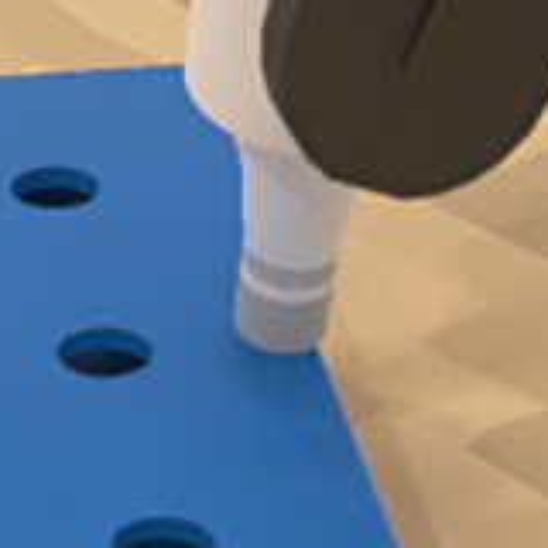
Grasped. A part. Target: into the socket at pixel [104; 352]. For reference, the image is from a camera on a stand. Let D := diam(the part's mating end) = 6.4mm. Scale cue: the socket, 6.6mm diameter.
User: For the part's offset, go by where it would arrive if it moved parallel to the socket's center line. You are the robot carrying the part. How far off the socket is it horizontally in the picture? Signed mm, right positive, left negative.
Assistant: +12 mm
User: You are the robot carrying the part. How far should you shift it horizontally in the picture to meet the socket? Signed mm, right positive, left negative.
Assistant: -12 mm
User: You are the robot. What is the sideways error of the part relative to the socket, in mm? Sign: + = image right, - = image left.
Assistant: +12 mm
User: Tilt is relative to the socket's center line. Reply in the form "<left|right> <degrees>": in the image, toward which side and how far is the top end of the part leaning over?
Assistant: right 5
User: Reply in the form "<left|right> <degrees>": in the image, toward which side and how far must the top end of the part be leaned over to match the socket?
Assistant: left 5
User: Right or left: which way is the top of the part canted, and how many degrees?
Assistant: Right, 5 degrees
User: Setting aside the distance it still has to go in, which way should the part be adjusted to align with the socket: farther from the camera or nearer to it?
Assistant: Nearer
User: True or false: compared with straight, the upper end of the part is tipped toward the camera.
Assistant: True
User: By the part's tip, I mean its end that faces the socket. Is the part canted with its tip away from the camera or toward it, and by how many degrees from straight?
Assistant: Tip away from the camera, 7°
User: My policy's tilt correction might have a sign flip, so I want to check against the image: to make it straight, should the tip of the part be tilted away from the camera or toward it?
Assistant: The tip should be tilted toward the camera.
